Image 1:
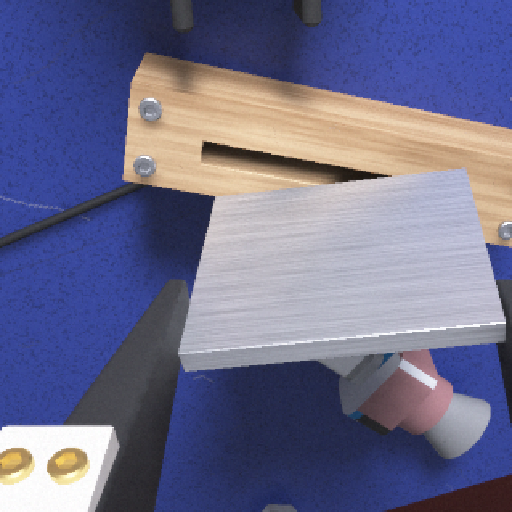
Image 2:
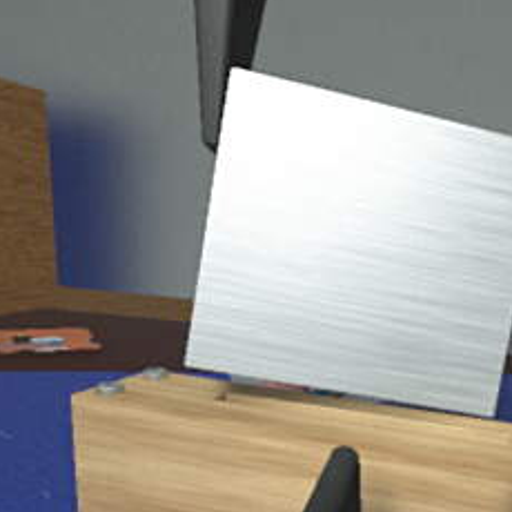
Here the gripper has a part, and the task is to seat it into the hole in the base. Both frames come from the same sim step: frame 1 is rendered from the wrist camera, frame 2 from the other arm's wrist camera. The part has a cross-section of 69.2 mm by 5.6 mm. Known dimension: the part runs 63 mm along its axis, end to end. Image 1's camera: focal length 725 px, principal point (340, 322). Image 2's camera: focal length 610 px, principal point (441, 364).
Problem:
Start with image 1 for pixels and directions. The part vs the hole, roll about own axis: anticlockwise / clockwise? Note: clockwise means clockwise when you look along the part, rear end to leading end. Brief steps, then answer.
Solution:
Across its leading end, its midline runs from (218, 205) to (465, 176)
Matched to the hole, that would run from (215, 164) to (458, 216)
So it's rolled about 21° anticlockwise
Answer: Anticlockwise
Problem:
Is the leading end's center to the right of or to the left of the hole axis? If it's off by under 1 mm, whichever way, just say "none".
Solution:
Right
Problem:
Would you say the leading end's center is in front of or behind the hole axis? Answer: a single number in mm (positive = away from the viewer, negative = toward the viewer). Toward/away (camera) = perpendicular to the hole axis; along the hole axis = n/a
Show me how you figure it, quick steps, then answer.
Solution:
Image 1: leading end at (340, 191), hole at (327, 175)
Image 2: leading end at (345, 391), hole at (355, 416)
Let g be the gap along the axis, d the offset away from image 1's camera, and s the offset to the right in image 1
s ≈ 2.3 mm
In image 1 it looks 5.0 mm out along the axis: 0.37 g + 0.93 d - 0.01 s = 5.0
In image 2 it looks 5.7 mm out along the axis: 0.95 g + 0.31 d - 0.04 s = 5.7
Solving: g = 5.0 mm, d = 3.4 mm
Answer: 3.4
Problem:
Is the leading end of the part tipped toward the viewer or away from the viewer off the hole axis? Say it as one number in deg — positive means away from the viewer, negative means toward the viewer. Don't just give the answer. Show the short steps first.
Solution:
If it were straight, the part would be seen about 23° from end-on
It's seen about 31° from end-on
Its rear end leans 31 - 23 = 8° away from the viewer, so its leading end points toward the viewer
Answer: -8
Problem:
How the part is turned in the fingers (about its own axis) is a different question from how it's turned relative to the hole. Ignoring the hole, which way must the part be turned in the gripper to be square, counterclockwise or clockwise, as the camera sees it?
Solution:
It must be turned clockwise in the gripper.
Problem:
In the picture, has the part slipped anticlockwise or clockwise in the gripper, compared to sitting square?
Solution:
anticlockwise
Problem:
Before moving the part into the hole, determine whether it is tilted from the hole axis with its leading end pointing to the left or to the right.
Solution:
Right
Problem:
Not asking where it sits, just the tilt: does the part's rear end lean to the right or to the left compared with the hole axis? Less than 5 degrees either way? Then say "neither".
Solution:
Left
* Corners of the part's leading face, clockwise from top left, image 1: (215, 196), (465, 167), (466, 185), (220, 213)
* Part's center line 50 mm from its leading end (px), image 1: (340, 307)
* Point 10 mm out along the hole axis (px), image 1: (330, 189)
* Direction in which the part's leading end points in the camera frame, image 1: [0.00, -0.66, 0.75]
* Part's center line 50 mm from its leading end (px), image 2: (384, 171)
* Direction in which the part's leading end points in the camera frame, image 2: [-0.19, 0.98, 0.07]
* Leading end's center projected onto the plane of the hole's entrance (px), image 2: (344, 412)
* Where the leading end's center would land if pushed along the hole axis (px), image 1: (338, 184)
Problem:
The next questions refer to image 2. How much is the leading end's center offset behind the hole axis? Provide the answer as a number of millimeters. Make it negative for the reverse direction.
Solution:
3.1
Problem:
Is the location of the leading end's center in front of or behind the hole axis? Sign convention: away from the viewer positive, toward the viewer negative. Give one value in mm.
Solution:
3.1
